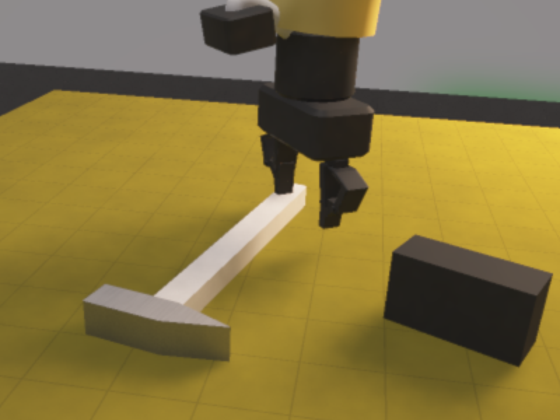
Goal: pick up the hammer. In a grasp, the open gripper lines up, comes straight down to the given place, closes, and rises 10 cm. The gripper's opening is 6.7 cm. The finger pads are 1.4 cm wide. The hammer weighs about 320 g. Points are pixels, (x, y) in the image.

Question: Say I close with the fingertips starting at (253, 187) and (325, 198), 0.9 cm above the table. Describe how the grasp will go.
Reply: It swings in the fingers, since they grip too far from its center of mass.
